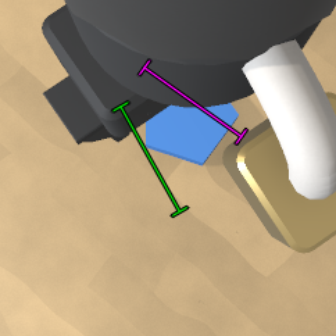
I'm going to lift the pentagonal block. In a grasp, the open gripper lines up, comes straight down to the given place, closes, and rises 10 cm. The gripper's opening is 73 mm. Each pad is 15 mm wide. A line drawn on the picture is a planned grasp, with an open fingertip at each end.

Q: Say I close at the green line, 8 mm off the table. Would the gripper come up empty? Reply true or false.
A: true
